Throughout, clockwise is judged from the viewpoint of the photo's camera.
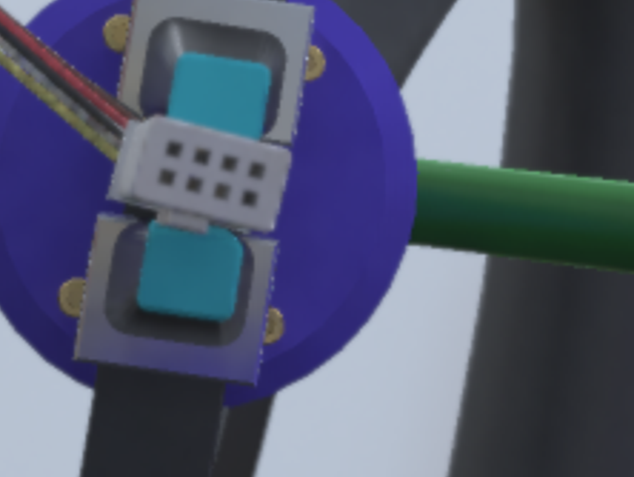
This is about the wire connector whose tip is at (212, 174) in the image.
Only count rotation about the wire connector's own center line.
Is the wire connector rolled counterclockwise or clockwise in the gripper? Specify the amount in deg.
Clockwise, 6°
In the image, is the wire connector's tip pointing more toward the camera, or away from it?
Toward
